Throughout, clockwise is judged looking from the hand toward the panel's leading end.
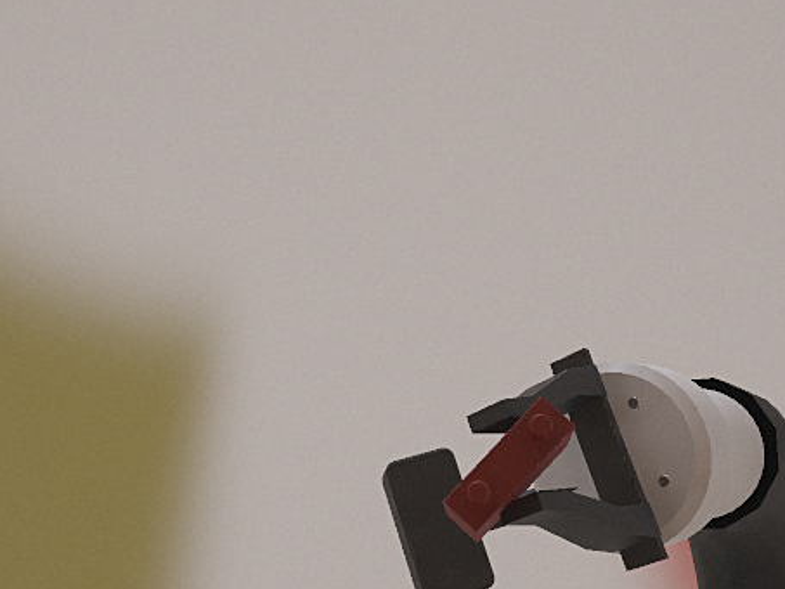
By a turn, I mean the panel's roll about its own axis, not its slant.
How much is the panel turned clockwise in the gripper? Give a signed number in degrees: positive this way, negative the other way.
29

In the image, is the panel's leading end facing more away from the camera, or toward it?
toward

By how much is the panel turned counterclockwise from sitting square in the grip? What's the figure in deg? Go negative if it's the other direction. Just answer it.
-29
